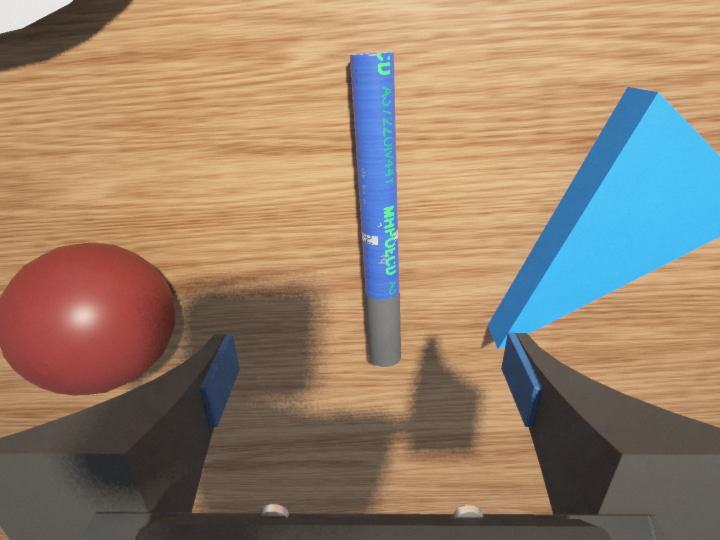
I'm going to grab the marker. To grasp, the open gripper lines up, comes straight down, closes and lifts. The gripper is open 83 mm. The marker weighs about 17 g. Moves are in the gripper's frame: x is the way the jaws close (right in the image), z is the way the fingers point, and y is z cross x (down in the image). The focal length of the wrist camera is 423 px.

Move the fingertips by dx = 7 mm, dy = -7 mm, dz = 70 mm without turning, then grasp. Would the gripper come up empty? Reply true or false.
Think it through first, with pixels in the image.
Open fingertips: (290, 240) and (476, 238)
Their height above the table: 6 mm
Way in: clear.
The fingers overlap it by 10 mm from their tips.
Width at the pads: 15 mm
Once gripped, the pads press on it head-on.
Weight: about 17 g
Center of mass: (379, 232), 4 mm horizontally from the middle of where it's gripped
The pads can hold that.
Answer: false

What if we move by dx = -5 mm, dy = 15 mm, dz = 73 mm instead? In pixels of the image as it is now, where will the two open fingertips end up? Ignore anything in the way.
(272, 278) and (445, 276)

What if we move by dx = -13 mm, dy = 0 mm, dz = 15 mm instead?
(211, 323) and (453, 322)

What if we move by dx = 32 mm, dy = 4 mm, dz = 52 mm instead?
(346, 279) and (544, 278)

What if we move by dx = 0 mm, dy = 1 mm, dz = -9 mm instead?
(229, 373) and (511, 372)
